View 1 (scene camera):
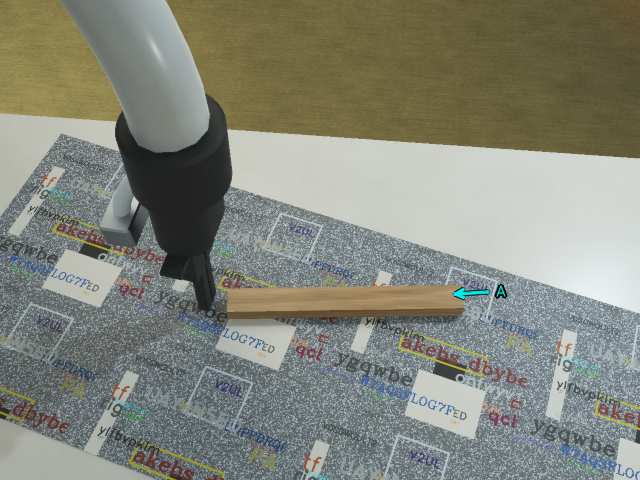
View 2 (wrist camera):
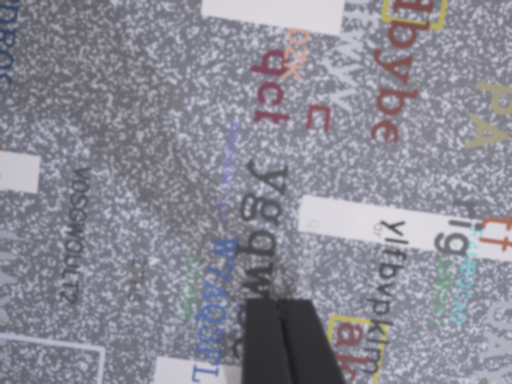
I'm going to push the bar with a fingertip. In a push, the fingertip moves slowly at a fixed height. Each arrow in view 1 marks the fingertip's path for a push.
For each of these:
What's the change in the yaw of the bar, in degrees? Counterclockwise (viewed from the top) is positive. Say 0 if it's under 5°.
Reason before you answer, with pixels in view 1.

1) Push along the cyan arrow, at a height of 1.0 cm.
Center of mass: (345, 302)
Path: (487, 292) to (455, 294)
The line of the push goes through the center of mass.
That leaves almost no lever to turn it.
Answer: 0
